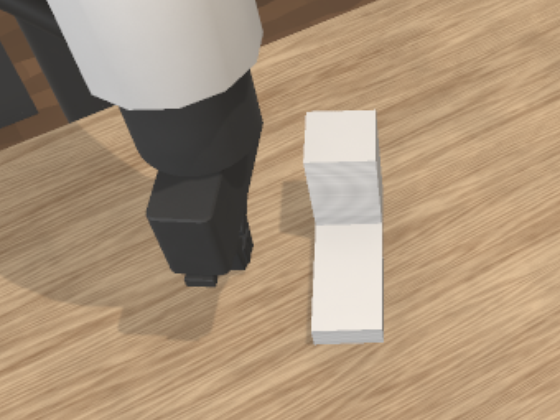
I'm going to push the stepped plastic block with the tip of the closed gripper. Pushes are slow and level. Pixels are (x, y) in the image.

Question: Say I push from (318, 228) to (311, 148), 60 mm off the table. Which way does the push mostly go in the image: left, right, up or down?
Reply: up

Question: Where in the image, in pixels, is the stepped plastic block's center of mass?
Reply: (347, 207)

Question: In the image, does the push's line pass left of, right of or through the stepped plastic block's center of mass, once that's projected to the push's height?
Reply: Left of it

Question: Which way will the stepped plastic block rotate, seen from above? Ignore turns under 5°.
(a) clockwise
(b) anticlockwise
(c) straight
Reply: a
